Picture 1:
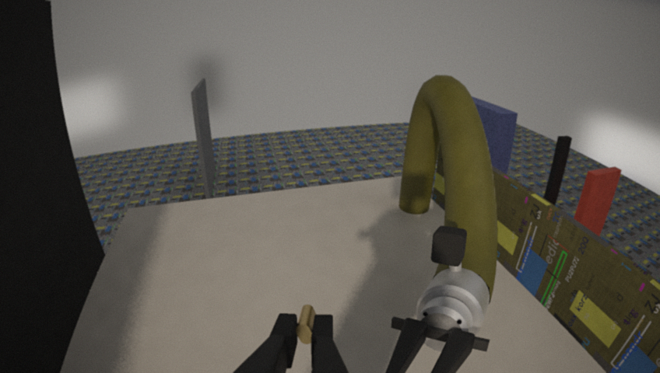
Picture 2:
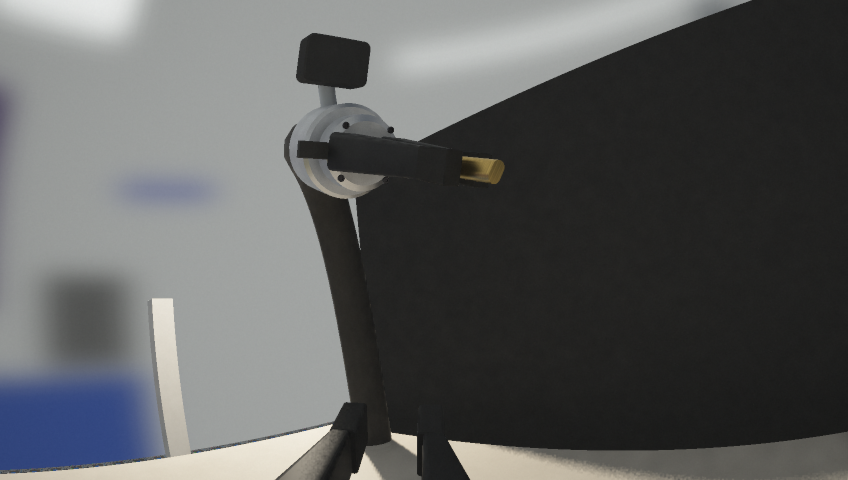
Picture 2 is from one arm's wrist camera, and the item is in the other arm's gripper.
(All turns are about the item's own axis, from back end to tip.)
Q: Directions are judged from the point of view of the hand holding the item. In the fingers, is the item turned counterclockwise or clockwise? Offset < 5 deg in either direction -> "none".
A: counterclockwise
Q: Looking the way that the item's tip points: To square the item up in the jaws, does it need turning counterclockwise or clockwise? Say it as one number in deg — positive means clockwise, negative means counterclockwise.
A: 23
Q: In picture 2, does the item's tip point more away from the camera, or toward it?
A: toward
